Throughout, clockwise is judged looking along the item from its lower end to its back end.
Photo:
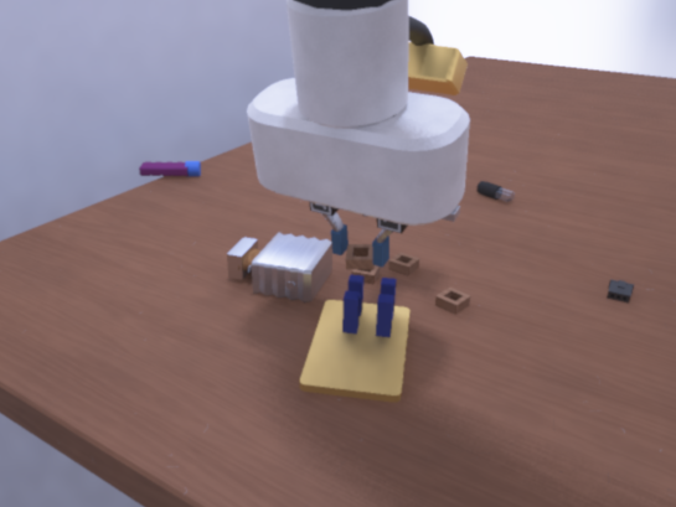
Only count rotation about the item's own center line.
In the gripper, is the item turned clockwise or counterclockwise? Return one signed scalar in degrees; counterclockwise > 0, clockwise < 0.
-22.4
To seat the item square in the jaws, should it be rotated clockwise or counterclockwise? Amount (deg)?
Counterclockwise, 22.4 degrees
